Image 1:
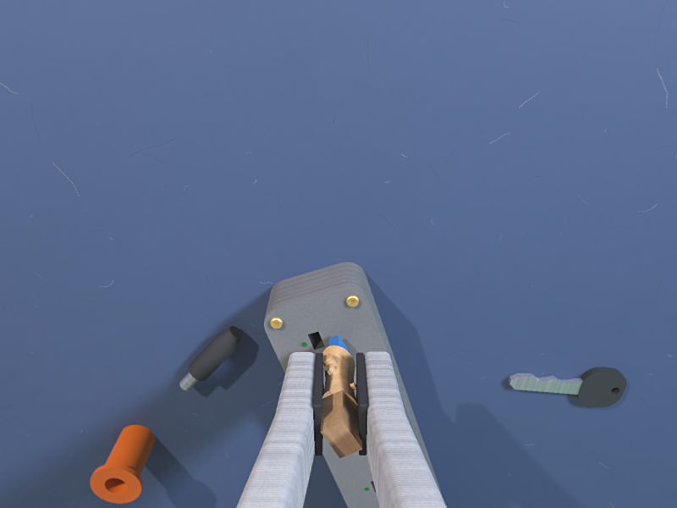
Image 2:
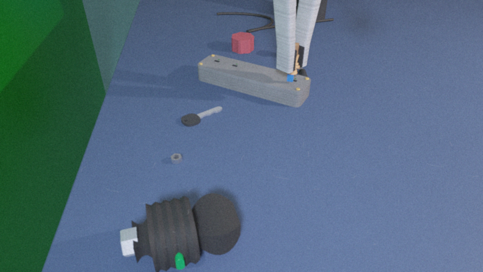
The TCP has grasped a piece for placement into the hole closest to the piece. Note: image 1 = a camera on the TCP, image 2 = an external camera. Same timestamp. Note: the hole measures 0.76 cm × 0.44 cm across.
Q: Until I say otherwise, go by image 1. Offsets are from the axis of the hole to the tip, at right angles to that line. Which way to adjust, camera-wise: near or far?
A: Far.

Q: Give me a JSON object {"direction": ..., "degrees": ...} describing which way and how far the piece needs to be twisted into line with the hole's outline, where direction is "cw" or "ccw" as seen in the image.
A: {"direction": "cw", "degrees": 10}

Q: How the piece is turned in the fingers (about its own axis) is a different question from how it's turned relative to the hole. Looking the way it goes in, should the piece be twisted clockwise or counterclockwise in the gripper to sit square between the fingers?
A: It should be twisted clockwise in the gripper.

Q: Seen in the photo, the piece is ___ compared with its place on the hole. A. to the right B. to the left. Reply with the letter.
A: A

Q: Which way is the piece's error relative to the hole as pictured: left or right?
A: Right

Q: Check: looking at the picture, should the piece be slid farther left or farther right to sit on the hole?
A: Farther left
